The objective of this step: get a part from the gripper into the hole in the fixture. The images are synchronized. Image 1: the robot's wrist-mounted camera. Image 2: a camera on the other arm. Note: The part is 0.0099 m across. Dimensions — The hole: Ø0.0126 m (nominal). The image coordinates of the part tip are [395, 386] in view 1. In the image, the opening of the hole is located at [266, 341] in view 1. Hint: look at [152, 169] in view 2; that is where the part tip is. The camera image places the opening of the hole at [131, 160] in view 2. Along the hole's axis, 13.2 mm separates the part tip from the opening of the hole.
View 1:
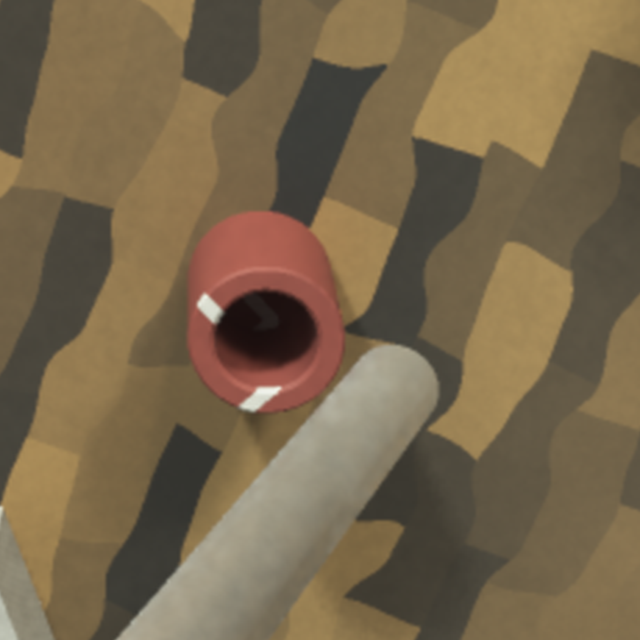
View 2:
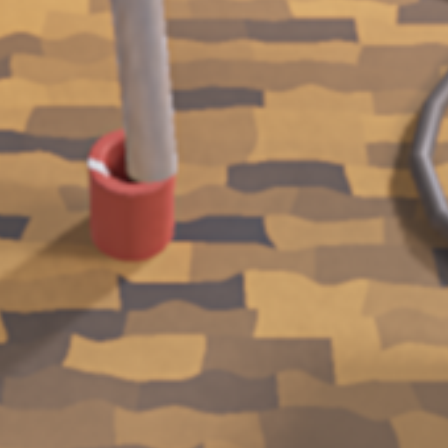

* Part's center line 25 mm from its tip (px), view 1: [335, 462]
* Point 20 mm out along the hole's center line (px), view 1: [272, 402]
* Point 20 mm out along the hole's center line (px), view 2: [131, 97]
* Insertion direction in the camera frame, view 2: [-0.01, 0.70, 0.71]
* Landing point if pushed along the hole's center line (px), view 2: [152, 209]
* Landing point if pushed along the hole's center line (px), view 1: [384, 346]
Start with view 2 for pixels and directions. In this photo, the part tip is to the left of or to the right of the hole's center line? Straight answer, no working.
Right
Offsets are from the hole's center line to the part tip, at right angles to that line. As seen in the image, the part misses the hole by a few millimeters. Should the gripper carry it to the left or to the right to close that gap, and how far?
To the left, 4.4 mm
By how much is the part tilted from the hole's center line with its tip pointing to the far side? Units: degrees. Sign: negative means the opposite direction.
-19
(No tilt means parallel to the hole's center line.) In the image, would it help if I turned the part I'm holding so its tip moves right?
No
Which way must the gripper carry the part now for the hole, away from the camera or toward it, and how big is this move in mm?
Away from the camera, 13.5 mm.
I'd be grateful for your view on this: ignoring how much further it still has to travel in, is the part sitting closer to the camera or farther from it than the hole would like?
closer
